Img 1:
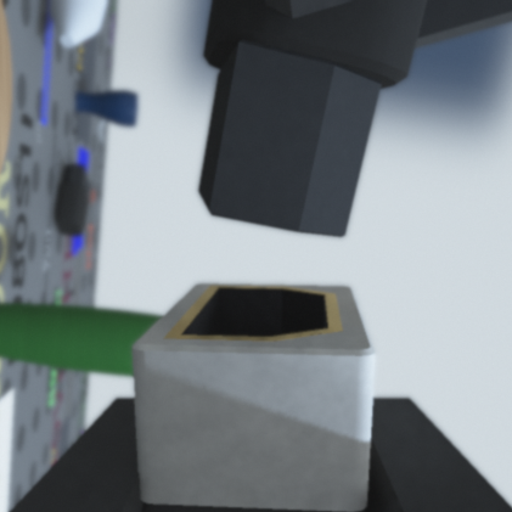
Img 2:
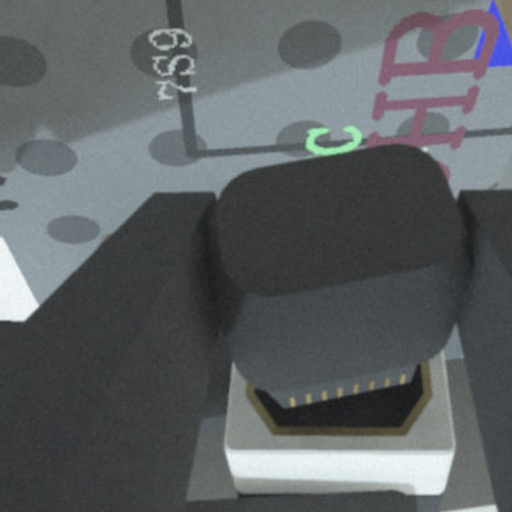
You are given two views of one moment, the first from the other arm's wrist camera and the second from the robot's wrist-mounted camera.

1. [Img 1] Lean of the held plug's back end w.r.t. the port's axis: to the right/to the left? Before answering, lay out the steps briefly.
Tip at [263, 215]
10 mm back along its center line: [286, 104]
If it were straight, that would be at [264, 102]
The difference has a component of 21.4 px to the right
At about 11.03 px/mm, that's 21.4 / 11.03 = 1.9 mm
Its back end leans asin(1.9 / 10) = 11° that way, so its tip points to the left
Answer: right

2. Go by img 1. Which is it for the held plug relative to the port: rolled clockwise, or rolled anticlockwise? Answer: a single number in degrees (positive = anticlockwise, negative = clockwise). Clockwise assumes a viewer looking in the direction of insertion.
12

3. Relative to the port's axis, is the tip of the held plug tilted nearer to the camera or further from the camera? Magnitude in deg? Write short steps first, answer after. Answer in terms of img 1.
If it were straight, the held plug would be seen about 86° from end-on
It's seen about 86° from end-on
Its back end leans 86 - 86 = 0°
Answer: 0°
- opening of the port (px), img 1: [264, 308]
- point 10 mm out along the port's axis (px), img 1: [265, 204]
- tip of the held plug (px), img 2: [337, 350]
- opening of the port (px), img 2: [338, 385]
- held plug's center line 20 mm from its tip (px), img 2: [337, 286]
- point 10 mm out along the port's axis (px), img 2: [338, 347]
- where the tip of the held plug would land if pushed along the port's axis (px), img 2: [338, 384]
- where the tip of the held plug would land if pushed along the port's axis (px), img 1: [263, 308]
